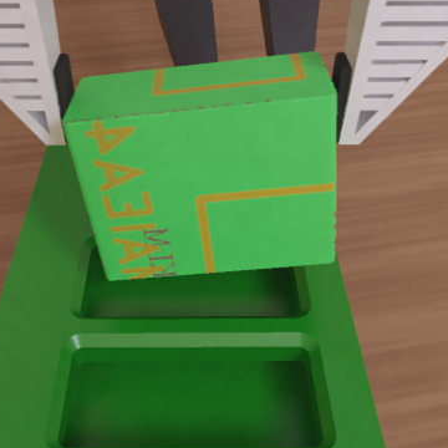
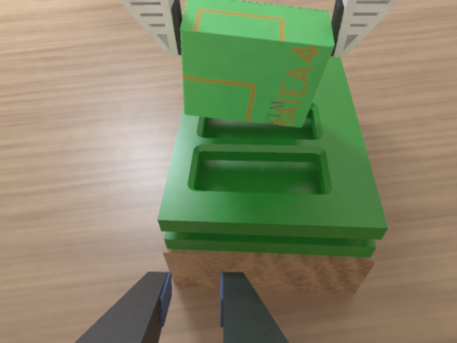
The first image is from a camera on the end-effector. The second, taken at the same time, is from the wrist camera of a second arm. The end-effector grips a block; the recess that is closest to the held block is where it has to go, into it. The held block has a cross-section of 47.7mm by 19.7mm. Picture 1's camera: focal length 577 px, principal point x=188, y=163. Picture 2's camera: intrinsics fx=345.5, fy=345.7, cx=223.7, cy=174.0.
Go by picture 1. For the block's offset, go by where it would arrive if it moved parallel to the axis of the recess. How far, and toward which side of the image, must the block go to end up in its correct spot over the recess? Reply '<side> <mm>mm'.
left 6.2mm
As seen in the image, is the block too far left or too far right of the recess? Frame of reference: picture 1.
Too far right
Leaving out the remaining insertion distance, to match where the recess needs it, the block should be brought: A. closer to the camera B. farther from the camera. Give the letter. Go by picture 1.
A
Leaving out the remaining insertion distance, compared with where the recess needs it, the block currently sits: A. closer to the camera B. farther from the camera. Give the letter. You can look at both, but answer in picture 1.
B
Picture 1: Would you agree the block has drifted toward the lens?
No
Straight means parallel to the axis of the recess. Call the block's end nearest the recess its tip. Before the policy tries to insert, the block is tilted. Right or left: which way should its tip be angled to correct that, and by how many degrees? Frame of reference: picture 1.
Left, 6.9 degrees
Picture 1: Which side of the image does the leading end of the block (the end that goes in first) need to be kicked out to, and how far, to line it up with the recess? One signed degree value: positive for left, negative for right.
6.9°
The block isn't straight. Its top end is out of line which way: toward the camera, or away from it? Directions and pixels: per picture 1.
away
